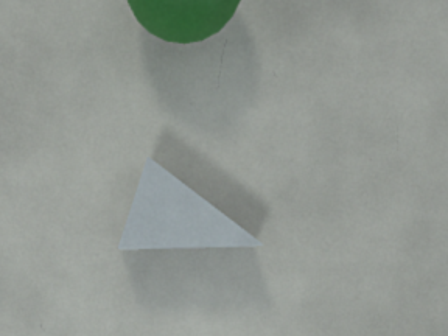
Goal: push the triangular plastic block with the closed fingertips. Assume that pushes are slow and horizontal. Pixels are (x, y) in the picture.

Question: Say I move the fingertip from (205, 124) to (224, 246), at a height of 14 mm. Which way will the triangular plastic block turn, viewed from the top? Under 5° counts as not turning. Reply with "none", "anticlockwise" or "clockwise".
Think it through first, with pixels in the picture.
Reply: In the picture, it goes mostly down.
The center of mass is at (175, 218).
The push's line passes right of the center of mass.
Pushing down, right of the center of mass, turns it clockwise.
Answer: clockwise
